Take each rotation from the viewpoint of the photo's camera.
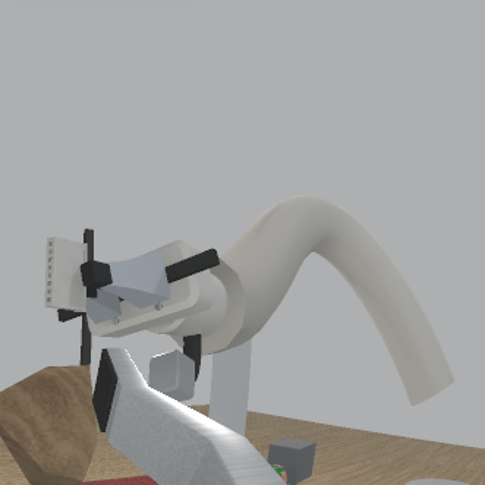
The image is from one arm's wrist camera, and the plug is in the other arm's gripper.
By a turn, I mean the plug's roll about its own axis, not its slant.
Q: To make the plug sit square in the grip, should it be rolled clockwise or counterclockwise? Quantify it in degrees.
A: 14 degrees counterclockwise
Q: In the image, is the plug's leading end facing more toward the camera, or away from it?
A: toward
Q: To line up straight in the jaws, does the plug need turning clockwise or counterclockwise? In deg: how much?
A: 14 degrees counterclockwise
